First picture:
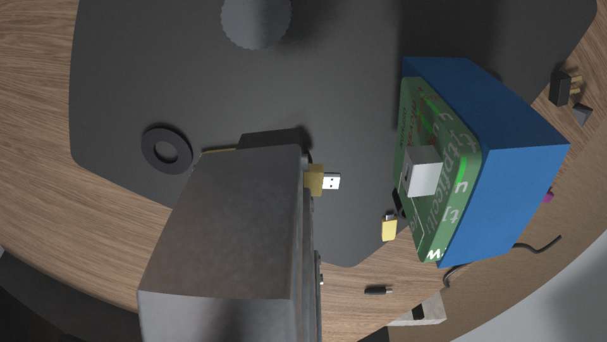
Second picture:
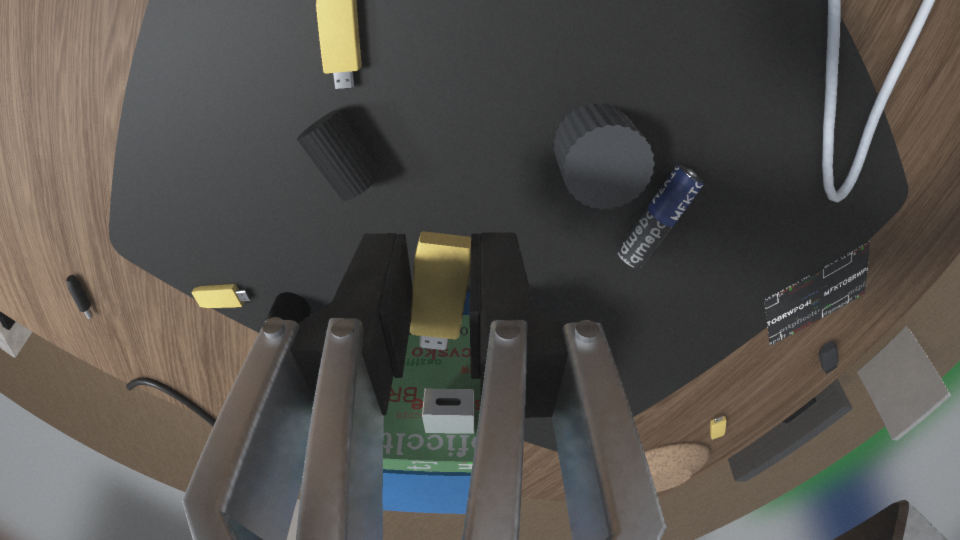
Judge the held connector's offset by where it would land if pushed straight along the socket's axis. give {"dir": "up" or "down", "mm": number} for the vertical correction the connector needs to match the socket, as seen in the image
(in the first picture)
{"dir": "up", "mm": 1.0}
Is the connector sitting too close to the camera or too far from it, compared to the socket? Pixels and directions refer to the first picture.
Too far
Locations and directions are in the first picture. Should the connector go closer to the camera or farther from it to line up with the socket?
Closer
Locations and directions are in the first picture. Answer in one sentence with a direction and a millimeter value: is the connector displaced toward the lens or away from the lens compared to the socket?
It is displaced 3.5 mm away from the lens.
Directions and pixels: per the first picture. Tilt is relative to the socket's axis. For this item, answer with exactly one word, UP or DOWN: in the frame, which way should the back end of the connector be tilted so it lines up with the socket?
DOWN
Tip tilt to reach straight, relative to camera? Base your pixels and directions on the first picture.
6° toward the camera.
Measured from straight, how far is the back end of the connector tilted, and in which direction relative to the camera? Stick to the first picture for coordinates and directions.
6°, toward the camera
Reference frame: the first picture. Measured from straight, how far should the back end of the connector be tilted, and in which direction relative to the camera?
6°, away from the camera
